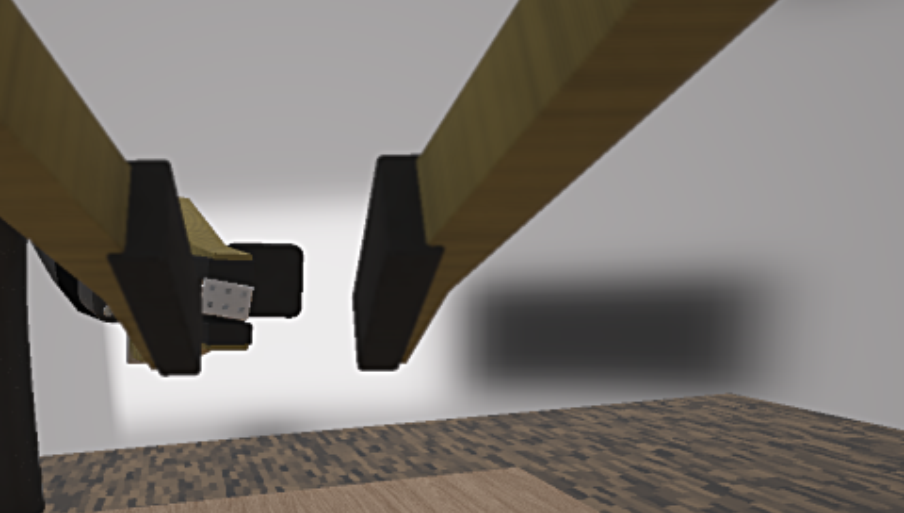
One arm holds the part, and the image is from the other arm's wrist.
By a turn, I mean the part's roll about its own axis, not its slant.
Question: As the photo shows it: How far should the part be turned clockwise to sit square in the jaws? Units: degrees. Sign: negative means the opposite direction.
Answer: -8
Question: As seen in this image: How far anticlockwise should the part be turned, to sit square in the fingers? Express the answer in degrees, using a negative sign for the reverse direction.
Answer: 8
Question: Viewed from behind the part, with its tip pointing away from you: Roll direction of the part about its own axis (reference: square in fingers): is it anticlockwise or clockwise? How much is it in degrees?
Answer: 8° anticlockwise
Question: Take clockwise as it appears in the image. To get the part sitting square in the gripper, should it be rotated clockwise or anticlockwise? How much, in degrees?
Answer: 8° anticlockwise
